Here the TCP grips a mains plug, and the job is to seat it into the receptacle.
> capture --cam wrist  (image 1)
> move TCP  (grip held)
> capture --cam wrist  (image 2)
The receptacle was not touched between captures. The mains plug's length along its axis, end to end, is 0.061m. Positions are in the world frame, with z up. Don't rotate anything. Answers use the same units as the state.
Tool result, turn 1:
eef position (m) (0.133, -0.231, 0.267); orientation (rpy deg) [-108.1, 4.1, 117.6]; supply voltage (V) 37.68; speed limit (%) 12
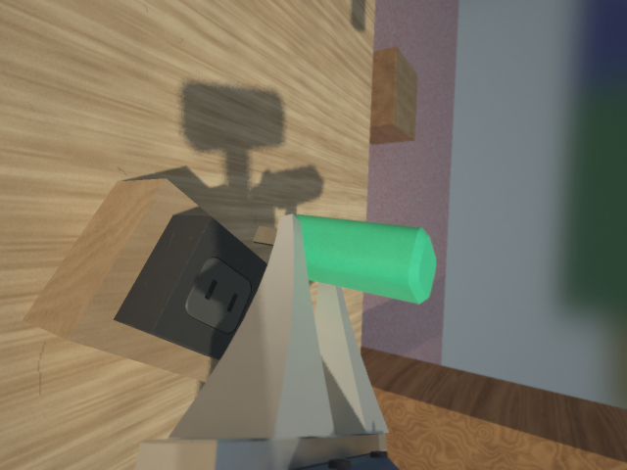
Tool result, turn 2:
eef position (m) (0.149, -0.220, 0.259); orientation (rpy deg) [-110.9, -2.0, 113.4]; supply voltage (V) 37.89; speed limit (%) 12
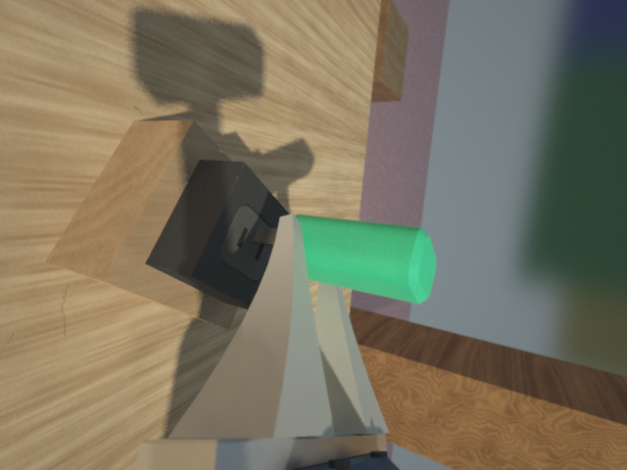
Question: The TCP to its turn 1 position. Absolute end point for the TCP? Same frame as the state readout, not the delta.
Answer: (0.133, -0.231, 0.267)
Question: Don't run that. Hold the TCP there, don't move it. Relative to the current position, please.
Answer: (0.000, 0.000, 0.000)
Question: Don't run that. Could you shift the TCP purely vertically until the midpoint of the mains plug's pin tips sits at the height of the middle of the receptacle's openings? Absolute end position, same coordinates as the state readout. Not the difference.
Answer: (0.149, -0.220, 0.256)
